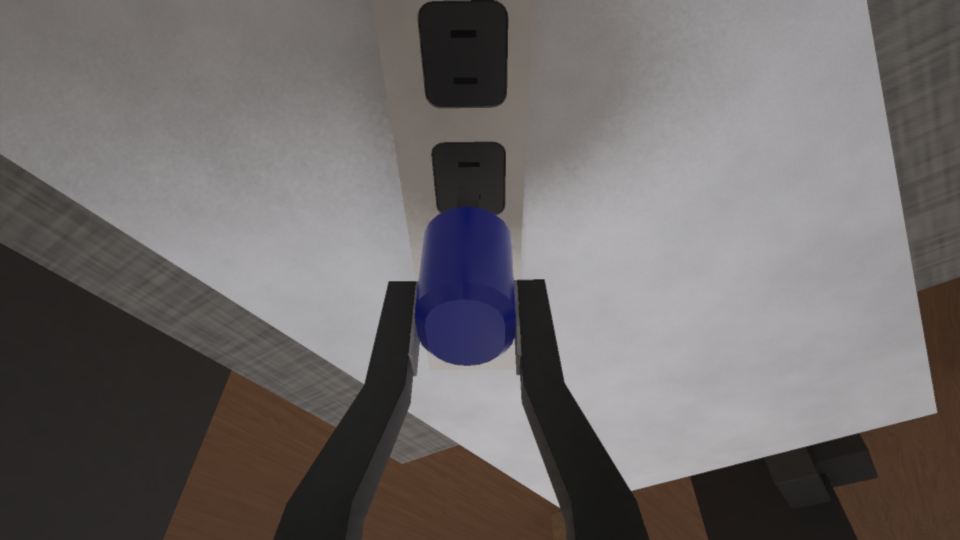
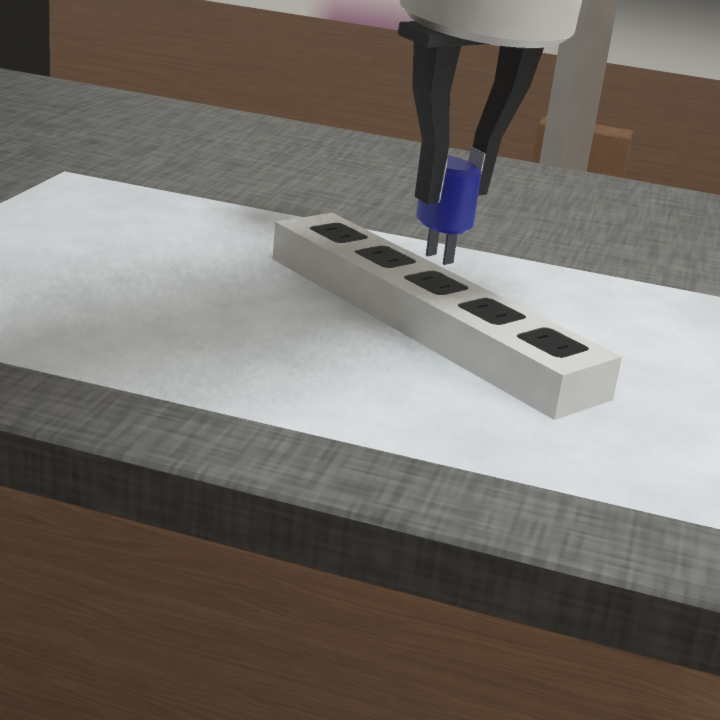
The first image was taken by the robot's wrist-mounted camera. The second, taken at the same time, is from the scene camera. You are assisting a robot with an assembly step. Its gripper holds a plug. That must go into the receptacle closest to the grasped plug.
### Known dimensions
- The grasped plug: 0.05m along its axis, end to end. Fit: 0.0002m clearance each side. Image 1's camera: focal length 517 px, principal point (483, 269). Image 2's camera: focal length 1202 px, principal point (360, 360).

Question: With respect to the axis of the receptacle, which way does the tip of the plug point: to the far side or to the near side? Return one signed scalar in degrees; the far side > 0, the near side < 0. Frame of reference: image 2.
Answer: 0
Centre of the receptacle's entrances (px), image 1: (469, 181)
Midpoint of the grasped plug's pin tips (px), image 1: (469, 204)
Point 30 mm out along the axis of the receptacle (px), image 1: (468, 243)
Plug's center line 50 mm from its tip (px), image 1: (465, 333)
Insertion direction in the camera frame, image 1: [0.00, -0.71, 0.71]
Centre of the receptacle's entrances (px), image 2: (436, 282)
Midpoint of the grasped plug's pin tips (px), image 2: (439, 259)
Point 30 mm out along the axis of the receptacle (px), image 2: (443, 226)
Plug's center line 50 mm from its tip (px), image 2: (452, 163)
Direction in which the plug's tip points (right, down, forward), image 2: [-0.10, 0.90, 0.43]
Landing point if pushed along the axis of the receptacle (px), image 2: (436, 282)
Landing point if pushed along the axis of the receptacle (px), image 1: (469, 181)
